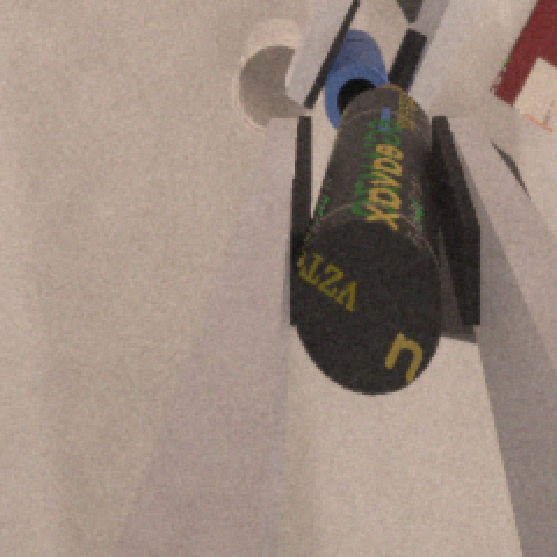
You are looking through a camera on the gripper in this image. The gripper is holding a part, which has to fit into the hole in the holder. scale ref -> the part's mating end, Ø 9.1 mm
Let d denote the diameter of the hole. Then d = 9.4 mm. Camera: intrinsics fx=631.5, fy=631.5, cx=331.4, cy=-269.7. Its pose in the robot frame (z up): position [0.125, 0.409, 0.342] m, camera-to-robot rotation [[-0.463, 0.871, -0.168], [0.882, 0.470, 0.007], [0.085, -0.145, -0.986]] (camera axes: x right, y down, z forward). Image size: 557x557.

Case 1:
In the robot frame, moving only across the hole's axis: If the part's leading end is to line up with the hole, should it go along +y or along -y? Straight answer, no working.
-y
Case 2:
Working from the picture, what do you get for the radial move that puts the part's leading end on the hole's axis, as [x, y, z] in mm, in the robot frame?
[3.1, -5.4, -0.4]
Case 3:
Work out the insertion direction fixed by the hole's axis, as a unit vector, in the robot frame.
[0.00, 0.08, -1.00]
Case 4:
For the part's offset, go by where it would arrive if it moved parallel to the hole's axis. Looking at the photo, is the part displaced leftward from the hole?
No
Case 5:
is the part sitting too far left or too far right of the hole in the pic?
too far right
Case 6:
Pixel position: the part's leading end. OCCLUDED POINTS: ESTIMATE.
[389, 106]
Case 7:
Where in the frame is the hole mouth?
[358, 101]
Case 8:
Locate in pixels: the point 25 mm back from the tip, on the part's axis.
[382, 166]
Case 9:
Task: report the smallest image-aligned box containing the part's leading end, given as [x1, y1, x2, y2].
[368, 84, 410, 129]
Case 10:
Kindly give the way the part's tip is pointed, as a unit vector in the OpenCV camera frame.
[0.14, 0.18, 0.97]
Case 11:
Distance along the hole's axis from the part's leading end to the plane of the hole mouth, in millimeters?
4 mm
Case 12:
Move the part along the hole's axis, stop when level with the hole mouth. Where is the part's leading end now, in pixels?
[387, 100]
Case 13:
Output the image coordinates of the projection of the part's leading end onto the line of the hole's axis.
[359, 108]
